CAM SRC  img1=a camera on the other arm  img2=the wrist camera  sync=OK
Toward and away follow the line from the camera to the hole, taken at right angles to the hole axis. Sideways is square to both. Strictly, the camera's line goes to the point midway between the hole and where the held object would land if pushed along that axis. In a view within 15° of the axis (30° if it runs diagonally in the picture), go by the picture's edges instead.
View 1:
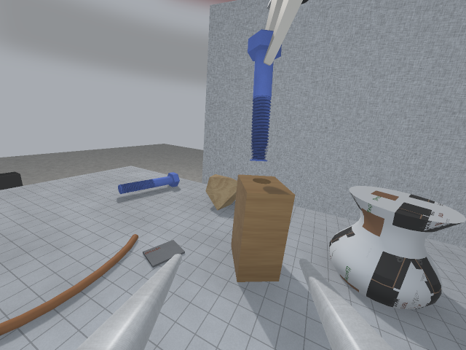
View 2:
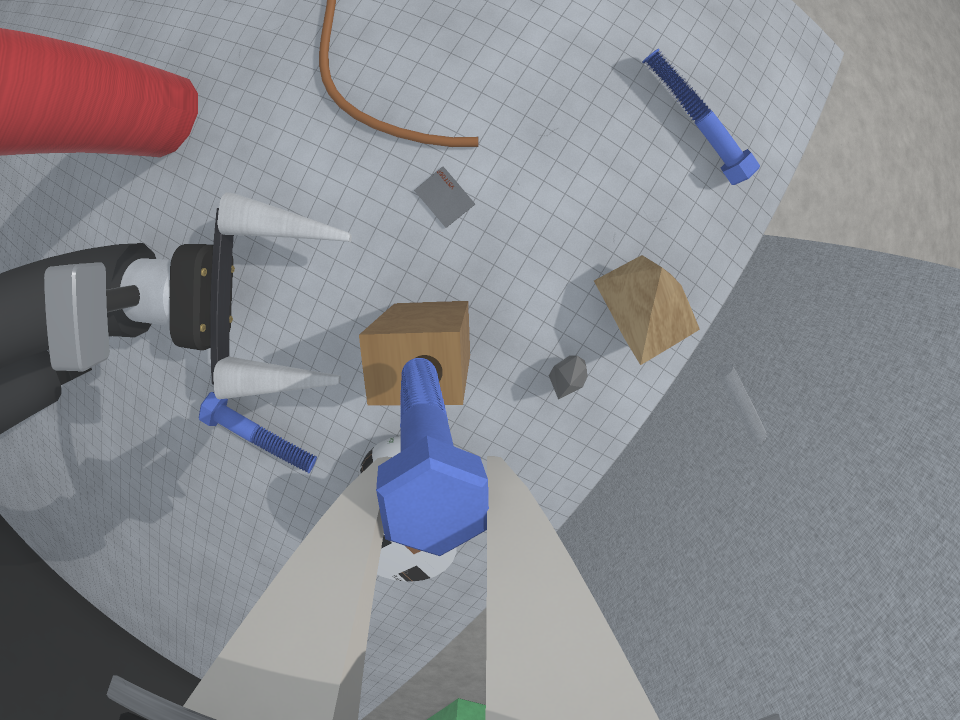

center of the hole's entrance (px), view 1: (261, 180)
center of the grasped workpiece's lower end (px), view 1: (258, 161)
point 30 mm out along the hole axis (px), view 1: (266, 147)
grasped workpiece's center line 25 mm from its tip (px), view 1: (260, 132)
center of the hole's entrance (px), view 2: (425, 371)
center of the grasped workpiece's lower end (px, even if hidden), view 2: (418, 374)
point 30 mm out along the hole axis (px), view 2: (415, 395)
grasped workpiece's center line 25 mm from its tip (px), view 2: (421, 394)
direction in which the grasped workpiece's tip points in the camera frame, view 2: [-0.17, -0.28, 0.94]
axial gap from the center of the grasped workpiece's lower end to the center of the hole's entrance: 18.0 mm
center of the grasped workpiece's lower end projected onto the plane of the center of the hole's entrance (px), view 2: (424, 361)
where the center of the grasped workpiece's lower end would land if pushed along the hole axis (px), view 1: (256, 180)
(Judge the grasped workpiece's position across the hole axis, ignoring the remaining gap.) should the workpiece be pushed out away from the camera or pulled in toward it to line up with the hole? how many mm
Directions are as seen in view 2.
pushed out away from the camera, 4.7 mm
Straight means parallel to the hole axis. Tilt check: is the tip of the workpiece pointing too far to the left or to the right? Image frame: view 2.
left
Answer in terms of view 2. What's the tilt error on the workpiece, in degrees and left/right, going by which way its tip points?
9° left
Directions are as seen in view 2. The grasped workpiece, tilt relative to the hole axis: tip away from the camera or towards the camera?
away
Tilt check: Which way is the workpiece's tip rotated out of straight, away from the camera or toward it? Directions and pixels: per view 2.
The tip is rotated 6° away from the camera.
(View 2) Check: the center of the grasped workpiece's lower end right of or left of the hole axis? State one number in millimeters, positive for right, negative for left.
-2.2
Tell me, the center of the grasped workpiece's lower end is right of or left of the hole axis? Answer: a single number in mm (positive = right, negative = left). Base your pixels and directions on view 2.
-2.2
